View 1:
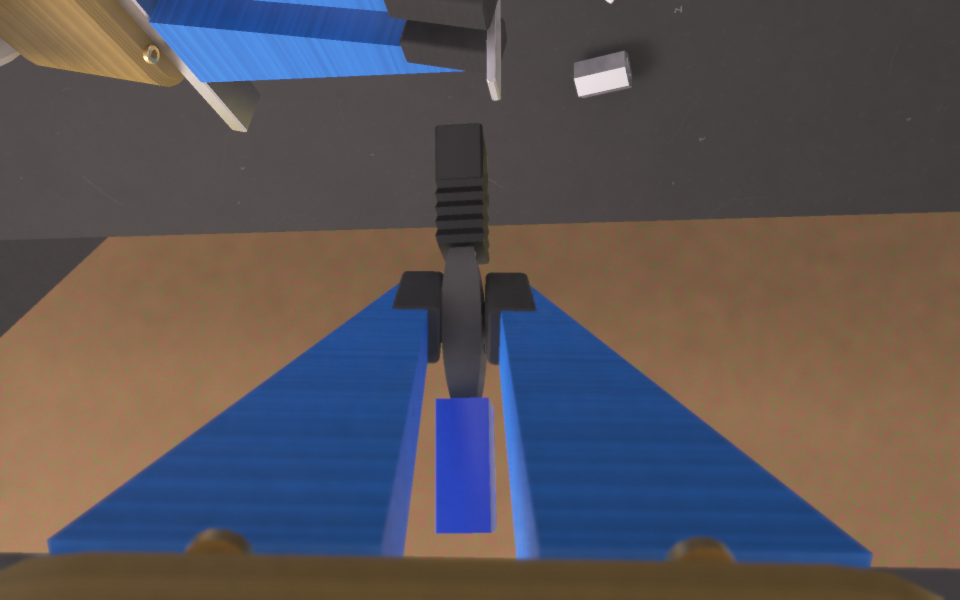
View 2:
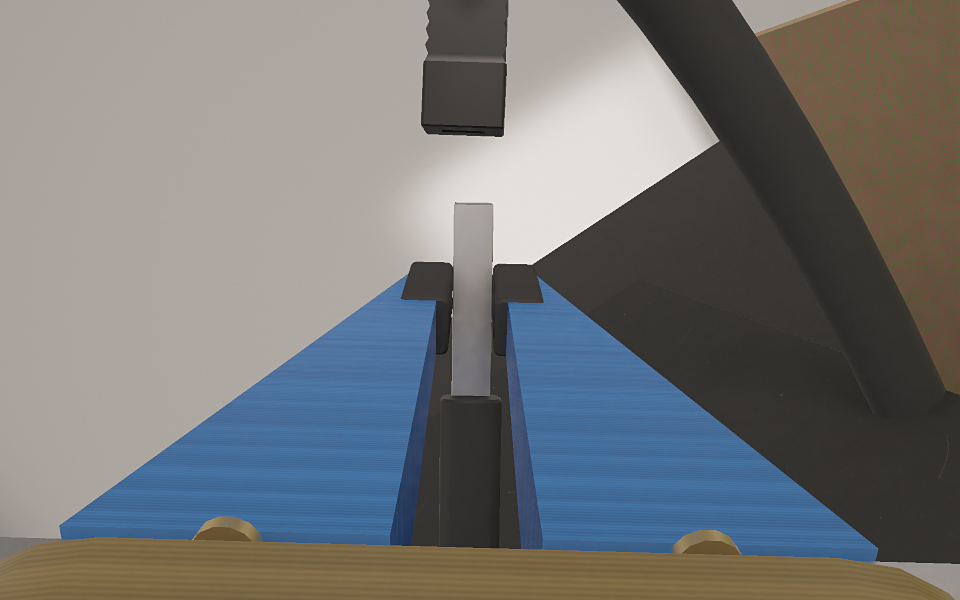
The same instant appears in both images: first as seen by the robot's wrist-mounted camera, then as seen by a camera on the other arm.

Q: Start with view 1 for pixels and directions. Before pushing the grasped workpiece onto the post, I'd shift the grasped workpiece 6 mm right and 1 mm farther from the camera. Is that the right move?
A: Not yet. Roll the grasped workpiece 4.9° counterclockwise, as seen from its back end. Then make that move, and slide it straight on.
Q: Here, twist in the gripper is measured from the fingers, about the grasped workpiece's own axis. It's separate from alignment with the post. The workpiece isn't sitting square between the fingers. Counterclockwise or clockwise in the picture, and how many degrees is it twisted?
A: Counterclockwise, 6.2°
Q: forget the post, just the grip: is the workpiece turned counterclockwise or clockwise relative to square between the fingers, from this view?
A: counterclockwise
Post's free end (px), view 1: (493, 91)
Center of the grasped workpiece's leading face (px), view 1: (462, 142)
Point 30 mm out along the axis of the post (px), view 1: (493, 221)
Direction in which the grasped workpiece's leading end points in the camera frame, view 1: [-0.01, -0.96, 0.27]
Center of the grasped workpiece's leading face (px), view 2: (463, 131)
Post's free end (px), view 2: (473, 202)
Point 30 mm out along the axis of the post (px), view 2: (475, 47)
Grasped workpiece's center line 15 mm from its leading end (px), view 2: (466, 50)
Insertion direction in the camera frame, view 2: [-0.01, 1.00, 0.08]
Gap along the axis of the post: 13 mm
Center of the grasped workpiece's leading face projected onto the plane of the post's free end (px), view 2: (462, 200)
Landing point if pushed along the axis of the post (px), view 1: (463, 87)
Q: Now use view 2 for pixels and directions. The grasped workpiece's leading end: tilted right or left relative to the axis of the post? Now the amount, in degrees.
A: 1.8° left
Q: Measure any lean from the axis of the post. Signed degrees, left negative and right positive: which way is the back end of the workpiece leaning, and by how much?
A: +1.8°
